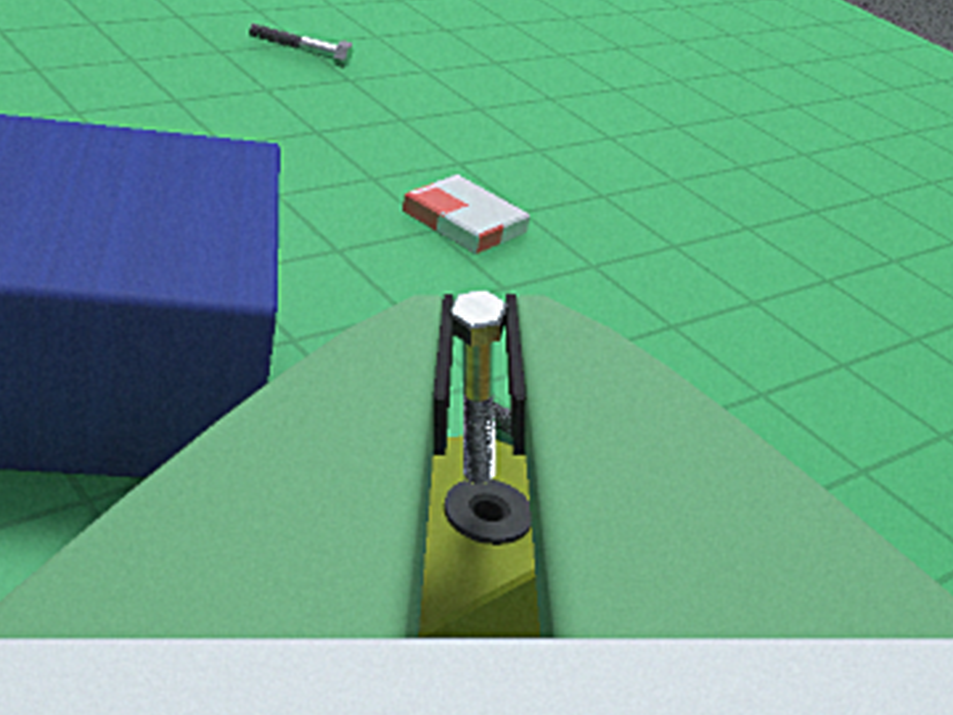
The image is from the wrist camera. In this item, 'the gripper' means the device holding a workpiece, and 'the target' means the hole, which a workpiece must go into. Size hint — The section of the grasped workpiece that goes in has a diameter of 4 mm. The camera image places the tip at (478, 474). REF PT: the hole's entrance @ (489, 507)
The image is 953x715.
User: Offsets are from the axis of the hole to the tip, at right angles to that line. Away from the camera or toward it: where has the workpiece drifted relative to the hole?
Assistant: Toward it
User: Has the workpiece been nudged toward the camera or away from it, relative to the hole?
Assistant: Toward it
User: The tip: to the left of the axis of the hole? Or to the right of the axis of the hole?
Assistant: left
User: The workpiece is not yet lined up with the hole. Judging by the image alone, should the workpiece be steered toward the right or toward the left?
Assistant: Toward the right
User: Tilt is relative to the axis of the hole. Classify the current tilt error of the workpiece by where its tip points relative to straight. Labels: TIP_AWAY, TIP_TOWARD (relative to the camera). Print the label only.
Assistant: TIP_AWAY
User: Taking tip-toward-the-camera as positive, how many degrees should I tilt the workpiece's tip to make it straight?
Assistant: 10 degrees
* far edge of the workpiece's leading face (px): (480, 462)
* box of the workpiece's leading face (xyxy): [463, 462, 493, 485]
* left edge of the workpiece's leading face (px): (463, 472)
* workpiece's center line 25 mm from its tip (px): (478, 329)
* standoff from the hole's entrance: 0.66 cm
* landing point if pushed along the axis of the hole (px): (469, 513)
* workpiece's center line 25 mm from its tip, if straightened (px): (514, 313)
